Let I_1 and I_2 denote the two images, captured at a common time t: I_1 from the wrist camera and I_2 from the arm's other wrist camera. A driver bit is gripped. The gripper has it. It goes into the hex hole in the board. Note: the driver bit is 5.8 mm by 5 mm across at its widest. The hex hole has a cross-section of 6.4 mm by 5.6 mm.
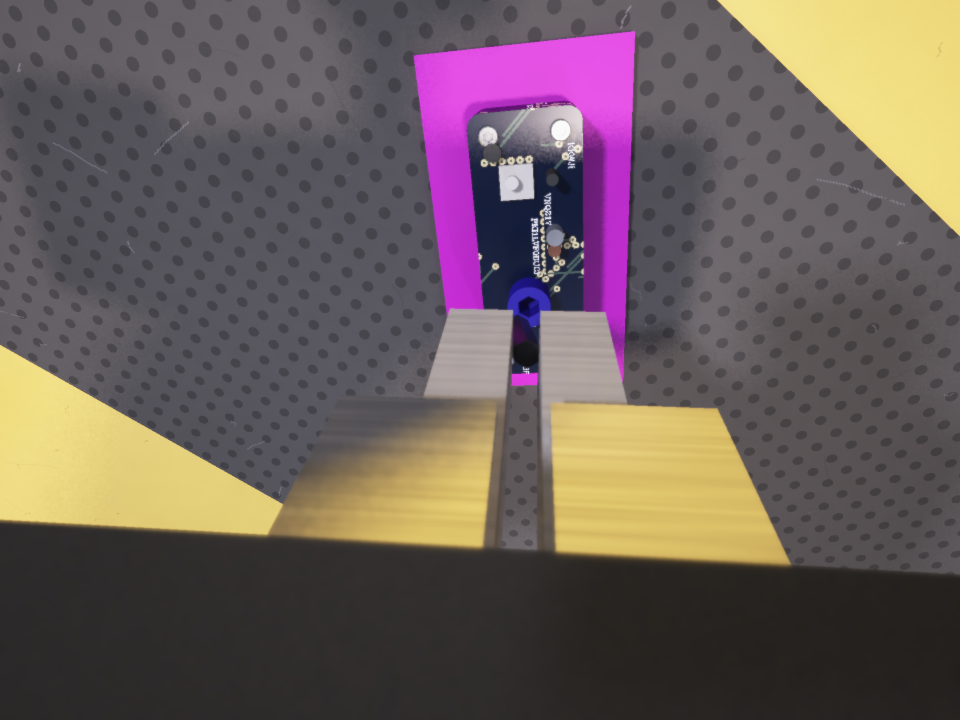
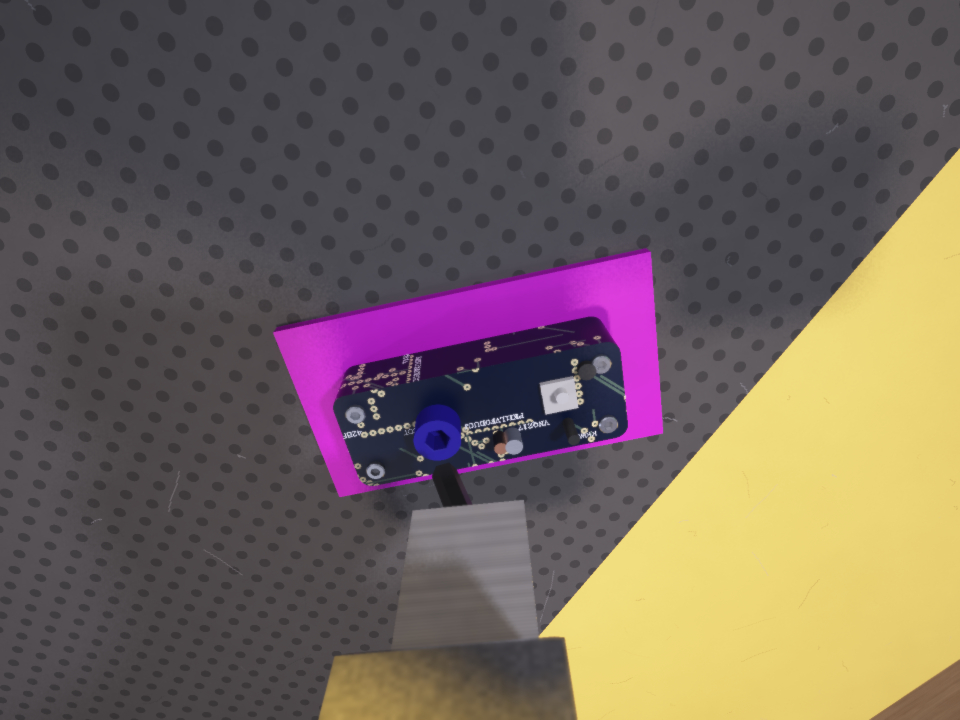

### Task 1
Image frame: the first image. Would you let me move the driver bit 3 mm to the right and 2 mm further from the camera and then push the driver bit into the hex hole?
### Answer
No. Swing the driver bit's rear end 4 degrees to the left and 15 degrees further from the camera, pivoting on its tip. Roll it 5 degrees anticlockwise, as seen from its rear end. Then make that move, and guide it straight in.
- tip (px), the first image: (517, 325)
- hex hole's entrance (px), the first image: (529, 307)
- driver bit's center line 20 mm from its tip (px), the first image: (522, 340)
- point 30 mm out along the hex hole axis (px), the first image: (527, 356)
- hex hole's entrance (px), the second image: (437, 440)
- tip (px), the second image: (443, 471)
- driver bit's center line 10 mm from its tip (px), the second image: (456, 501)
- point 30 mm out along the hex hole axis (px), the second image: (434, 522)
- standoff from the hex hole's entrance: 17 mm
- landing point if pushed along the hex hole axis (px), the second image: (444, 430)
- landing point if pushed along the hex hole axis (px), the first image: (519, 300)
